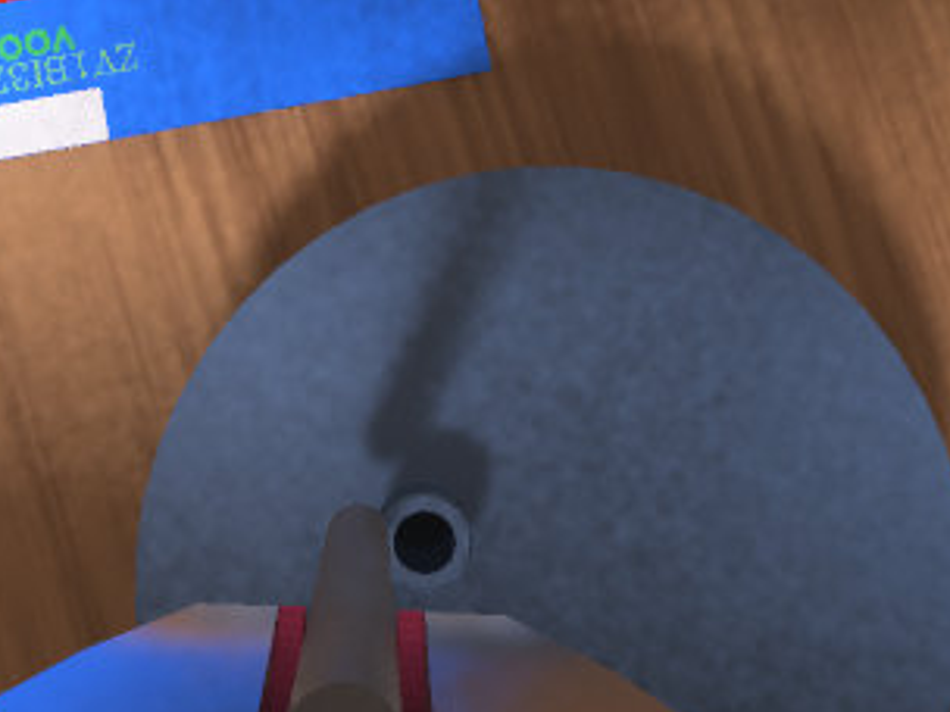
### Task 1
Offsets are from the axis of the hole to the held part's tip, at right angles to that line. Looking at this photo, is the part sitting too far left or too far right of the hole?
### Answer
It's sitting too far left.
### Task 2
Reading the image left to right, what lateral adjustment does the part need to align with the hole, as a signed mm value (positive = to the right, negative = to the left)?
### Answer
+6.5 mm
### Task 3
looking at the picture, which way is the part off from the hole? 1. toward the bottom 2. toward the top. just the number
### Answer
2
